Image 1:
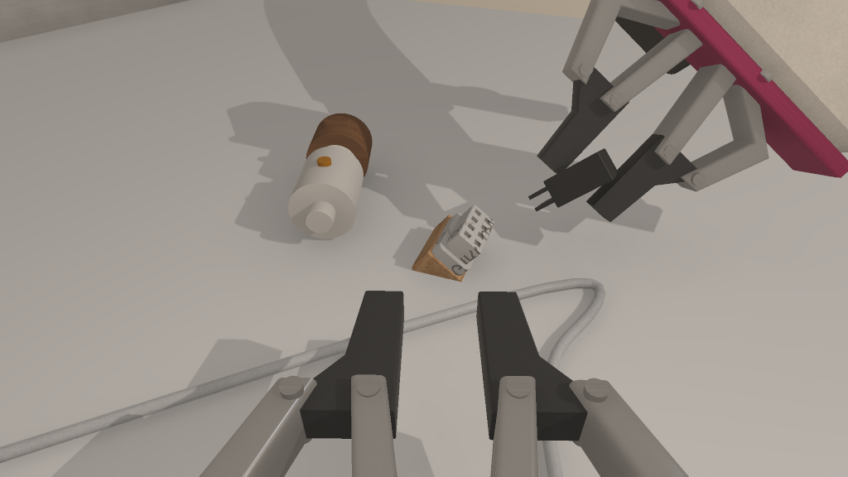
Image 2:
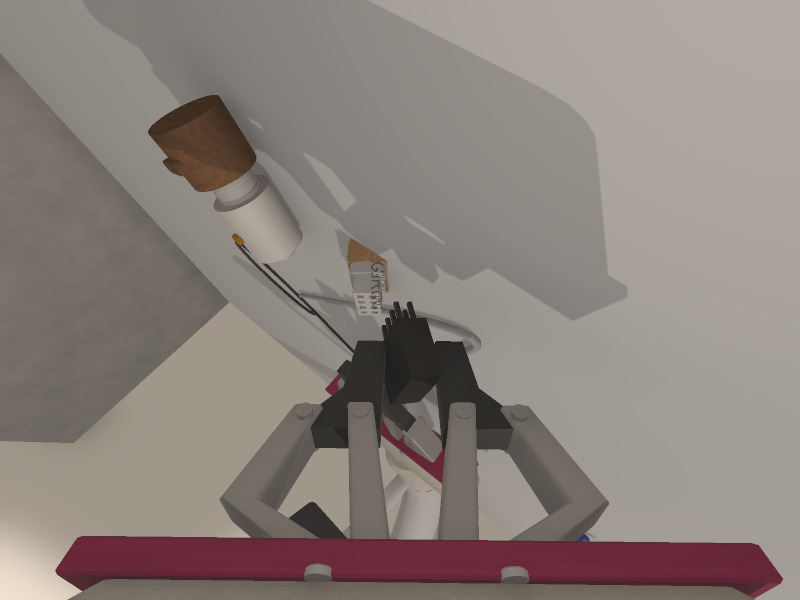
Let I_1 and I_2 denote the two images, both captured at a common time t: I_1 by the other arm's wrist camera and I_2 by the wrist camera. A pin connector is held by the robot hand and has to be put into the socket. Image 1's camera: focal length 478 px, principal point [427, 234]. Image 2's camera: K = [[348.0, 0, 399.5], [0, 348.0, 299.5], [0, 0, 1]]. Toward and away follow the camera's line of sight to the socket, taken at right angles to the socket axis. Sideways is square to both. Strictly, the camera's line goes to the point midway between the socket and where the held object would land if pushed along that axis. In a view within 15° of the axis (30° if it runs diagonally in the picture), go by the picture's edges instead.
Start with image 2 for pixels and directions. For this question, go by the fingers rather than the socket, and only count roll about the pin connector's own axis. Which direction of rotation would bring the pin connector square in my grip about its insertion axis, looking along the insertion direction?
Counterclockwise
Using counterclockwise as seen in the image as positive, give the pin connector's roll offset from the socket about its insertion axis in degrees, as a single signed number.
-20
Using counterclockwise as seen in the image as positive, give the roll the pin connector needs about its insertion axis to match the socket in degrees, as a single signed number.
20
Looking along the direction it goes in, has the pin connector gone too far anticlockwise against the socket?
No
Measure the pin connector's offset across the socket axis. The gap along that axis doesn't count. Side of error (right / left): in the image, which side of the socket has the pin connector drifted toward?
Right
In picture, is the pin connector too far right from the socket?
Yes
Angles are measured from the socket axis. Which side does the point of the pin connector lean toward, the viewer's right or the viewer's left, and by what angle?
The viewer's left, 13°
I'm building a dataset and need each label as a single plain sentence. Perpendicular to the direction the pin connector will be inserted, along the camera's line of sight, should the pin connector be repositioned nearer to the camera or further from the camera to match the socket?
It should be repositioned further from the camera.
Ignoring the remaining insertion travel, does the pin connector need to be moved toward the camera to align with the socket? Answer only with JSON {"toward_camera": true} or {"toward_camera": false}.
{"toward_camera": false}
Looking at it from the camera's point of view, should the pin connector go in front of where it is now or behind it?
behind
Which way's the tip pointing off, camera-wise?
Away from the camera.
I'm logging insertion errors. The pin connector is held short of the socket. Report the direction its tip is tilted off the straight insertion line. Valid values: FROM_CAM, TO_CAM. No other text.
FROM_CAM
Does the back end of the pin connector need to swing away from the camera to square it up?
Yes
